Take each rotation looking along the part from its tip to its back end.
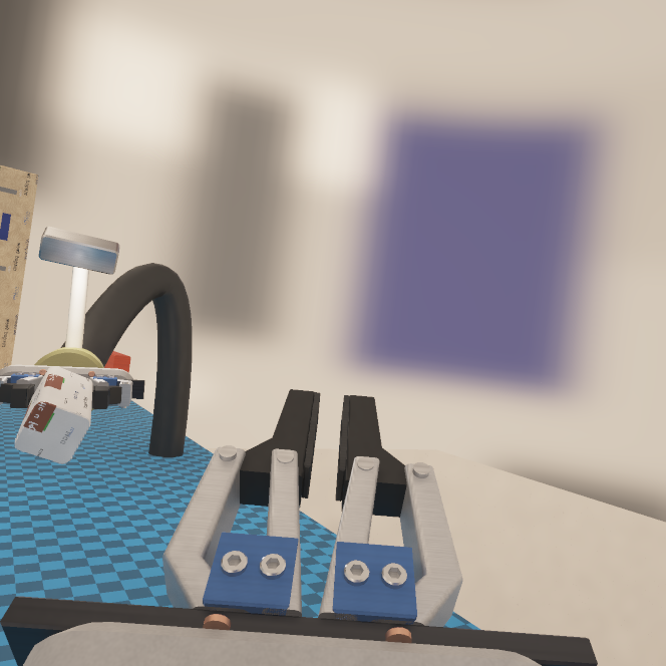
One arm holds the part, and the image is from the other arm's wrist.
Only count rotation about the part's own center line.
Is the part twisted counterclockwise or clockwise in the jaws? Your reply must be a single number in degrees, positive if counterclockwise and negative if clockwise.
-22.6
